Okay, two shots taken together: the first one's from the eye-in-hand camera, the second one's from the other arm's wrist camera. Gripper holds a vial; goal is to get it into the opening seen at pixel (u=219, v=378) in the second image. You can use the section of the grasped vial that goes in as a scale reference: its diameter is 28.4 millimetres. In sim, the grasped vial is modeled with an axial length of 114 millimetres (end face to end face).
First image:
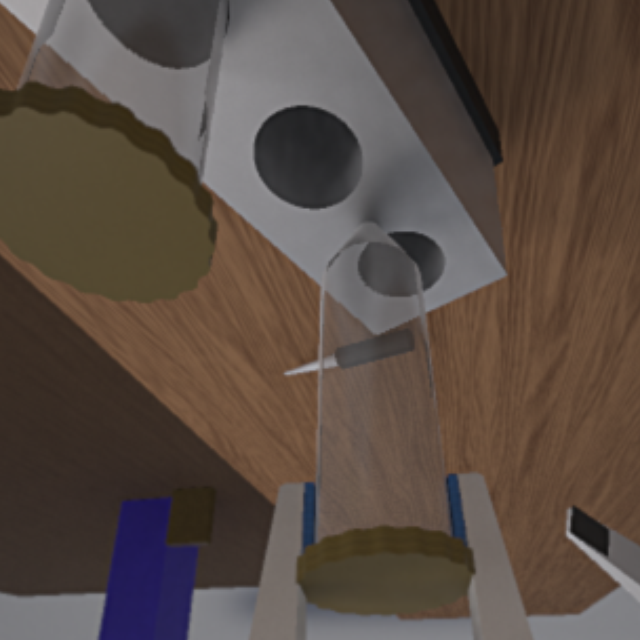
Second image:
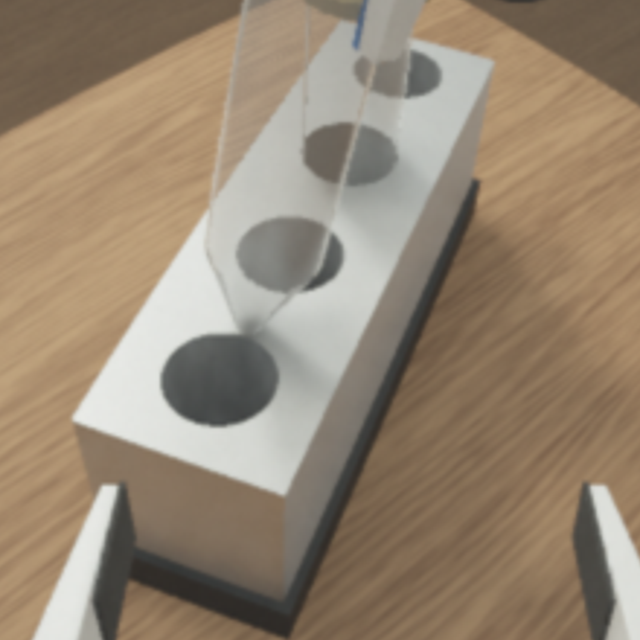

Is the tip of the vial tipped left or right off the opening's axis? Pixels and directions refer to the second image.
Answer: left
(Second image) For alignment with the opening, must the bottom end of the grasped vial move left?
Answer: yes
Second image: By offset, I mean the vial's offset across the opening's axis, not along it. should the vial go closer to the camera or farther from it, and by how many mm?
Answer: closer to the camera, 16 mm
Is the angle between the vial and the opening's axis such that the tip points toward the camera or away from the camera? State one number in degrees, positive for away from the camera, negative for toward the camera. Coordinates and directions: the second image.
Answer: -3
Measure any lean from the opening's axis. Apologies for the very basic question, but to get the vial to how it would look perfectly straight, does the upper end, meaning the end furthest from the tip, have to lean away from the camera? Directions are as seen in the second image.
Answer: No
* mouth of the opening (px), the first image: (401, 266)
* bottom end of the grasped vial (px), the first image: (368, 232)
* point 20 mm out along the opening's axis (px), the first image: (403, 315)
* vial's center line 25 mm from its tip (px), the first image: (371, 286)
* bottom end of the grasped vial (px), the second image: (248, 323)
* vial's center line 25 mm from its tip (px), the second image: (263, 250)
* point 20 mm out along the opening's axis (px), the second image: (215, 324)
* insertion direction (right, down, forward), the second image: [-0.06, 0.54, 0.84]
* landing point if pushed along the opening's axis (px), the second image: (248, 325)
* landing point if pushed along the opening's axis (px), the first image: (368, 230)
